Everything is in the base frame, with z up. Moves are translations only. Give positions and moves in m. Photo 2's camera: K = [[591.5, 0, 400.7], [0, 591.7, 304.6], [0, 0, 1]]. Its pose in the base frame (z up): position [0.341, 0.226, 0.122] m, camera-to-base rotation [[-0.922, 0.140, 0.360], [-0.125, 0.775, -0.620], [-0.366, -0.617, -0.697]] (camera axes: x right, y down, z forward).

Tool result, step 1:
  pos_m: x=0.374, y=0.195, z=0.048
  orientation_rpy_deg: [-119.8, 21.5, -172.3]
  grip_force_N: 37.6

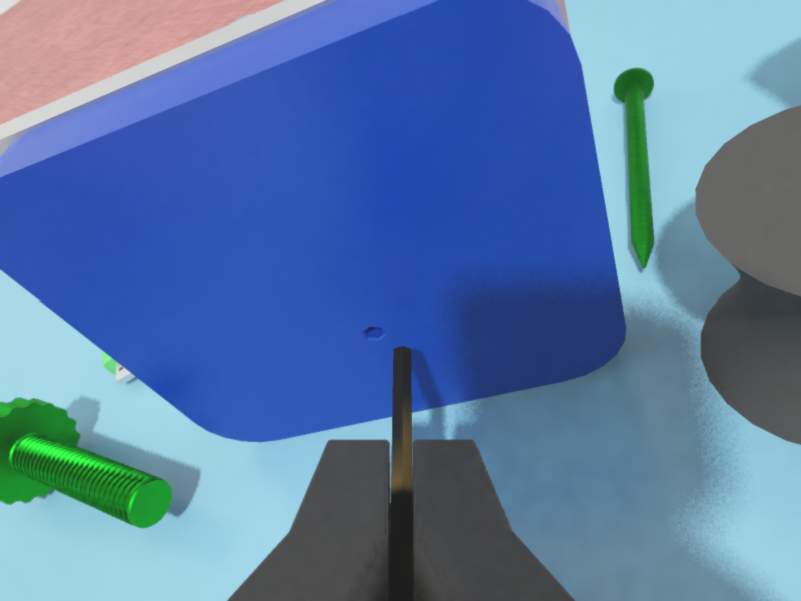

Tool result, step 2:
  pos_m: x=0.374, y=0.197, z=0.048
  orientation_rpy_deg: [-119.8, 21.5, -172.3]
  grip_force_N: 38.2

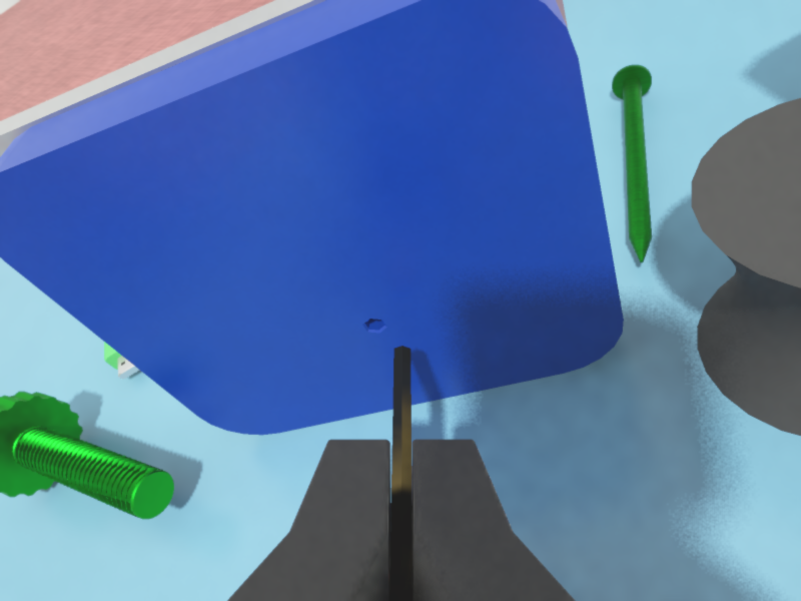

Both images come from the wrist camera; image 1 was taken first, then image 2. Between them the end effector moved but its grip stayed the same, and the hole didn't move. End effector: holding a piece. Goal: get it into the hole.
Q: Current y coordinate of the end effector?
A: 0.197

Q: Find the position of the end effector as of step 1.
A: x=0.374, y=0.195, z=0.048
